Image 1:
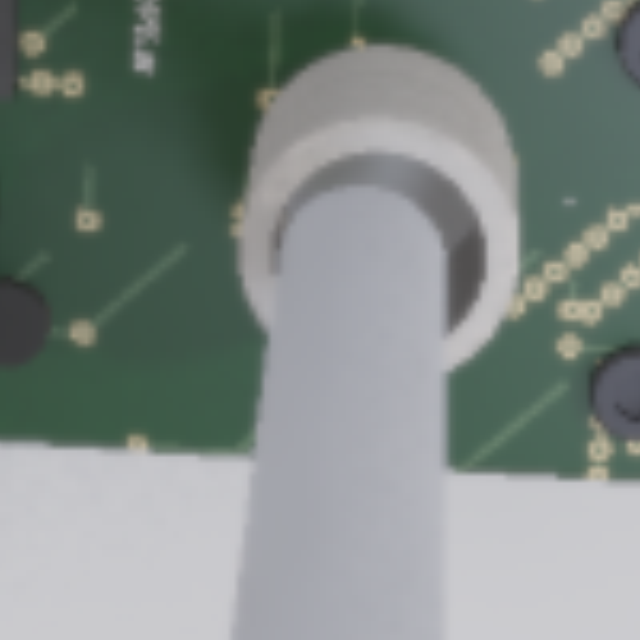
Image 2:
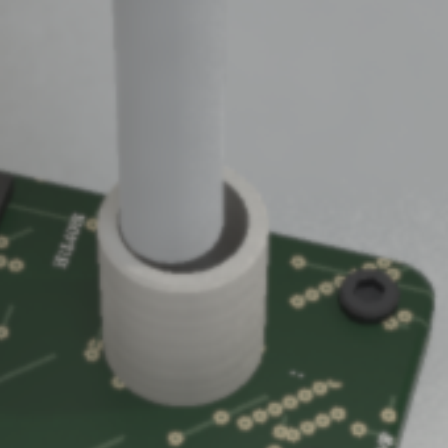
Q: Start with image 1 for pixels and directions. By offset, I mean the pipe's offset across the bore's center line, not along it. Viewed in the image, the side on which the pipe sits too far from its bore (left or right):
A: Left

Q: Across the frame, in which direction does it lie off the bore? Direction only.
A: left
